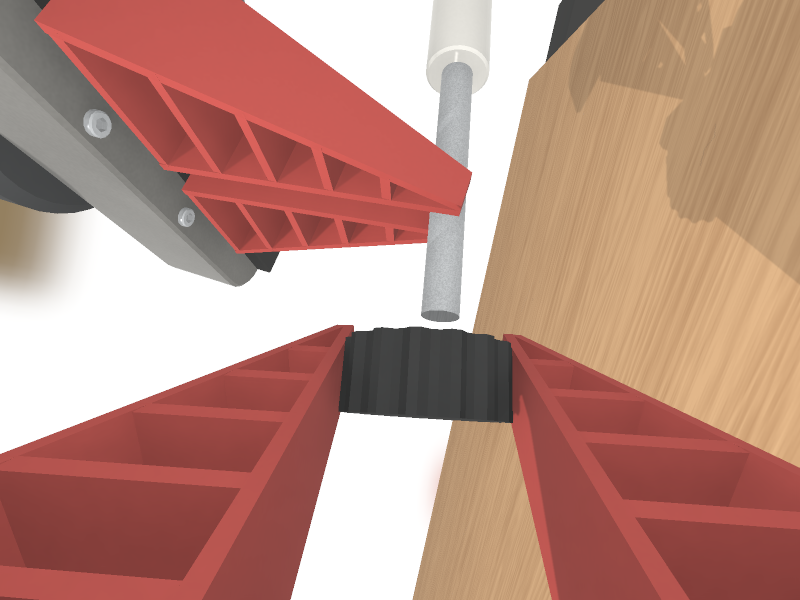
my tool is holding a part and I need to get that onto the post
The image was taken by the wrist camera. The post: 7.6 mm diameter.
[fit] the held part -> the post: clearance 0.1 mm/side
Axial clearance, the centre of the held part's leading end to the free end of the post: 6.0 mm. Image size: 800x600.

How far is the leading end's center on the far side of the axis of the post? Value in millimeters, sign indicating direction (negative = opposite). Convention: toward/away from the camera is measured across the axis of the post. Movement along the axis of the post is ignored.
-0.4
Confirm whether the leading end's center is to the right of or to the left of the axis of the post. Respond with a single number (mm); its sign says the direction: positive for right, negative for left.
-2.0
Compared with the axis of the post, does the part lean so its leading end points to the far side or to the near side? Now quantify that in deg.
near side, 4°
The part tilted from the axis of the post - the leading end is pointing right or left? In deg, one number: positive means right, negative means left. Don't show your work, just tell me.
-2
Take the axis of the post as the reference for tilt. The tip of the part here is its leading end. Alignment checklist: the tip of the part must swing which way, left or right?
right
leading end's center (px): (427, 344)
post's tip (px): (440, 316)
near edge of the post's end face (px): (440, 310)
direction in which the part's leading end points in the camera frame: [0.06, -0.96, 0.28]
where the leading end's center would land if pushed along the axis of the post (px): (430, 315)
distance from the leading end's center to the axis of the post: 2.0 mm
